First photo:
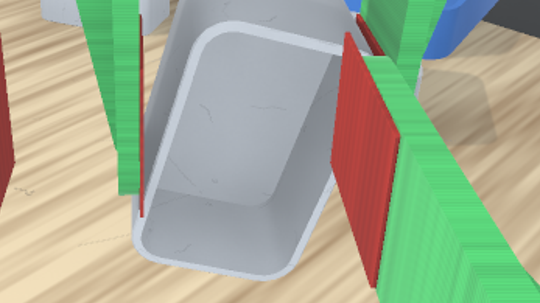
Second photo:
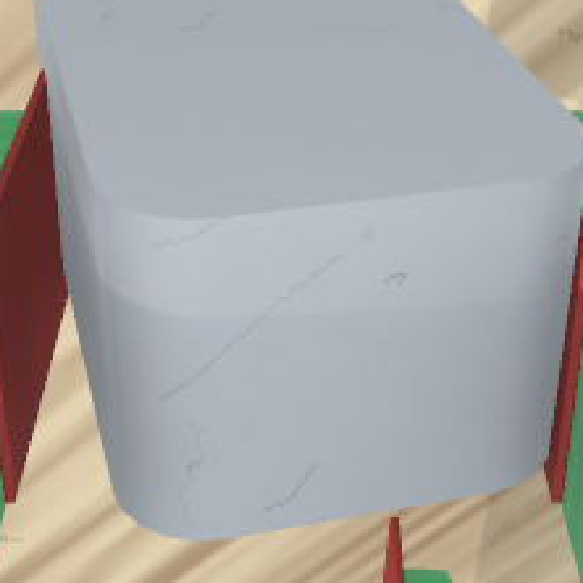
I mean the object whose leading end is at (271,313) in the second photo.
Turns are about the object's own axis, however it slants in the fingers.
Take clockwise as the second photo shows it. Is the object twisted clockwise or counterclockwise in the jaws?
counterclockwise
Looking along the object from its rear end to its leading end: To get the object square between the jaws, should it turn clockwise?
yes
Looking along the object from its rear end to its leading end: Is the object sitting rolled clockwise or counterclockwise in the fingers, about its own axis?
counterclockwise
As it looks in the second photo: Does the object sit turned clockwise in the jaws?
no
